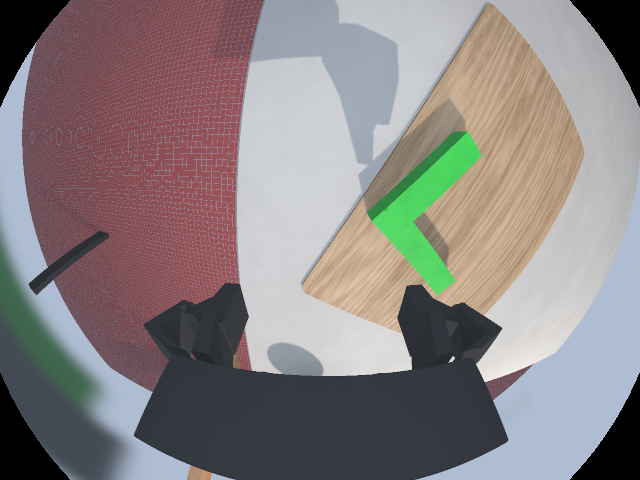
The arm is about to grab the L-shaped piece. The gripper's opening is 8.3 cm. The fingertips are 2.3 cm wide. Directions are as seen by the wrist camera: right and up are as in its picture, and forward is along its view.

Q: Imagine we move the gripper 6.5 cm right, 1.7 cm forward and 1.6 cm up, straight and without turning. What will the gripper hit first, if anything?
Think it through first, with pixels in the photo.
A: Path of the gripper's tip: (323, 304) to (426, 267)
Height above the table: 5.3 cm to 2.9 cm
Nothing is in the way.
Answer: Nothing

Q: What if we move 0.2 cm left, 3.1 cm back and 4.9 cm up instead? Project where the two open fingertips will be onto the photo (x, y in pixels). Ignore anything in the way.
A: (213, 197) and (428, 197)

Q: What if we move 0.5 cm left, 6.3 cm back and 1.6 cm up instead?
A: (151, 302) and (471, 310)

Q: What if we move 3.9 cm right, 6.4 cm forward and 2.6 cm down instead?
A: (318, 311) and (413, 308)

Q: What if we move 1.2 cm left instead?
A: (224, 299) and (380, 304)

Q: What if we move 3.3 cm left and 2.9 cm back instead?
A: (162, 309) and (346, 327)

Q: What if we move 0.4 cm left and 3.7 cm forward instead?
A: (256, 286) and (376, 288)
